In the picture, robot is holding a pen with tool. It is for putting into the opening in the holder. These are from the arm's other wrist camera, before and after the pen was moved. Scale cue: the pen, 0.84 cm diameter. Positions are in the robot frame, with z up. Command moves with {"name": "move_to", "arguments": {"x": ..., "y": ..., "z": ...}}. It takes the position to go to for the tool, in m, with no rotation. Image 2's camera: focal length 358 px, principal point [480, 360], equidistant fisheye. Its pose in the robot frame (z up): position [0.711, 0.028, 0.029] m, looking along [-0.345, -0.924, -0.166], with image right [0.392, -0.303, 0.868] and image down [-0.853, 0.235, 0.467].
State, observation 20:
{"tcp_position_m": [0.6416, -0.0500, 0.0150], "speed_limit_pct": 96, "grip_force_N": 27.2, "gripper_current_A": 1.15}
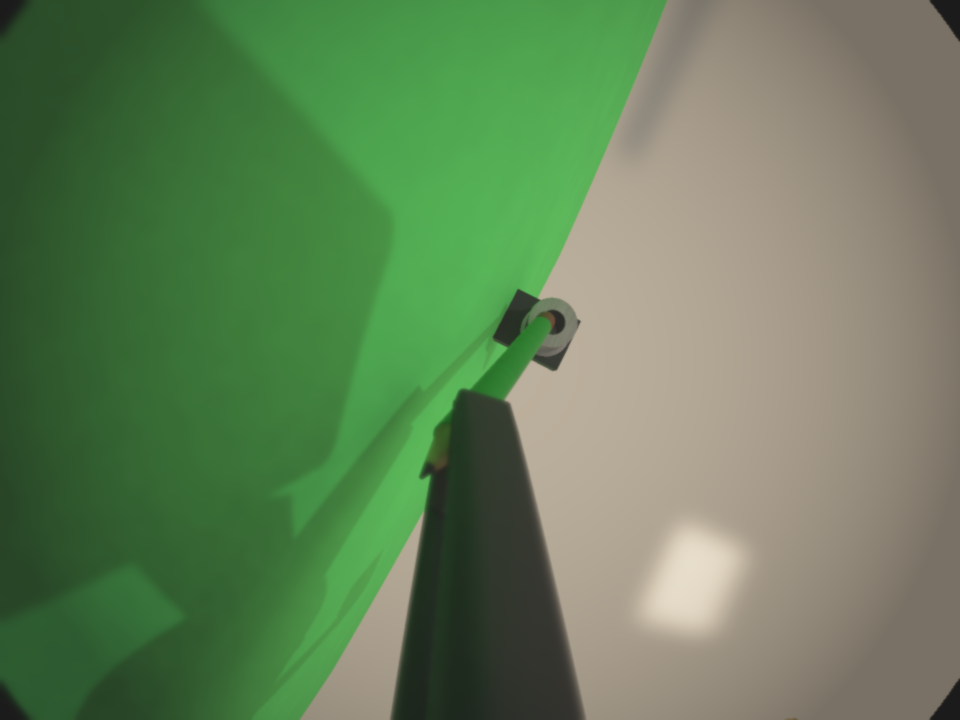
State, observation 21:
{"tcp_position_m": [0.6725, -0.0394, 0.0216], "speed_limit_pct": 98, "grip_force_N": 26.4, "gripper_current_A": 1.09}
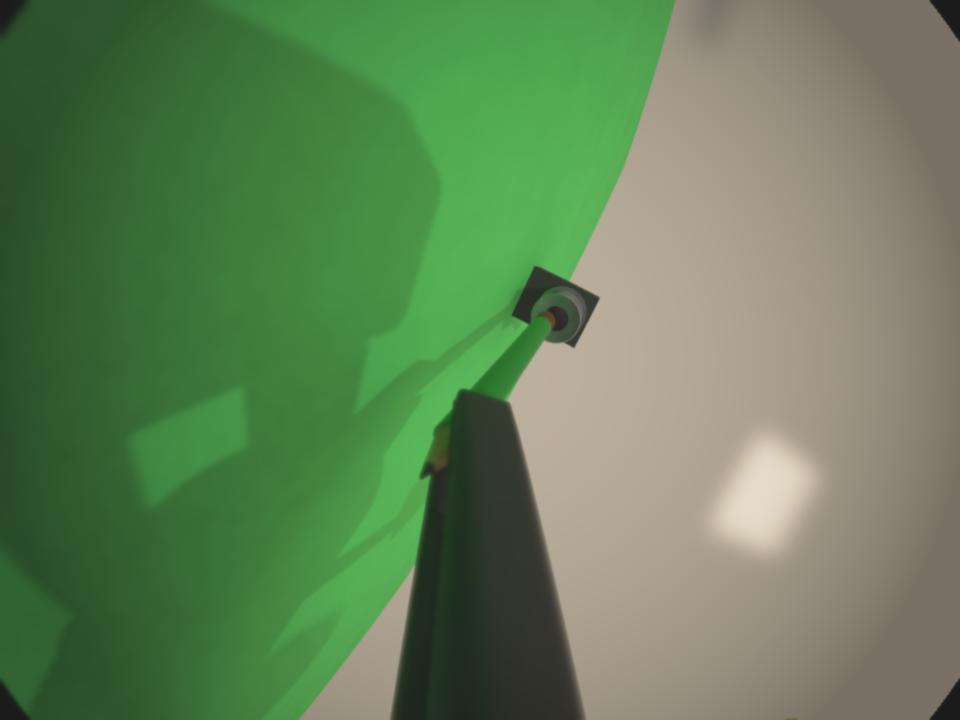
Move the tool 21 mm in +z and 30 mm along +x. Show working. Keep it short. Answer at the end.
Now at [0.6725, -0.0394, 0.0216]
Move by [0.0300, 0.0000, 0.0210]
x: 0.6725 + 0.0300 = 0.7025
y: -0.0394 + 0.0000 = -0.0394
z: 0.0216 + 0.0210 = 0.0426
So: {"name": "move_to", "arguments": {"x": 0.7025, "y": -0.0394, "z": 0.0426}}
